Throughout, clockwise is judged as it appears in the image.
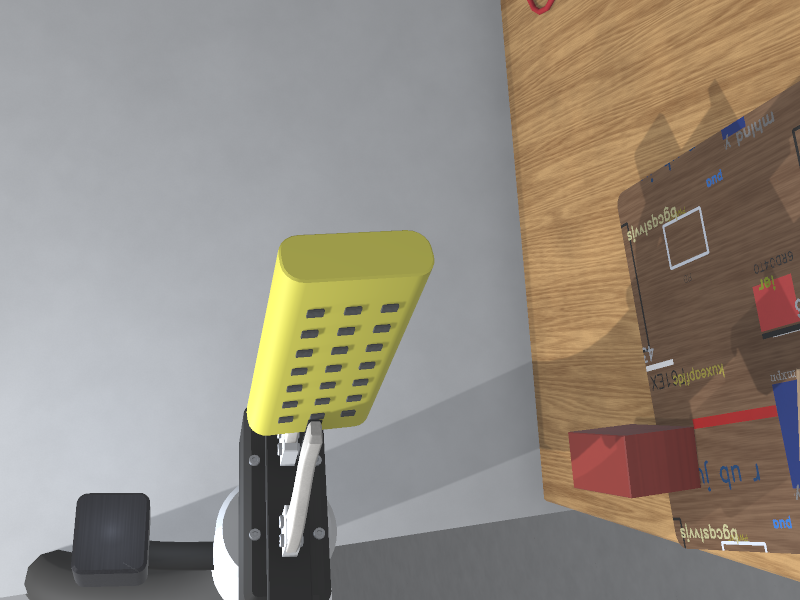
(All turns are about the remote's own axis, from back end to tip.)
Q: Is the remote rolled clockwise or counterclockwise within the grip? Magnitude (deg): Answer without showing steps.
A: Counterclockwise, 7°

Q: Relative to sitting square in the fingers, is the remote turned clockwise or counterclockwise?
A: Counterclockwise
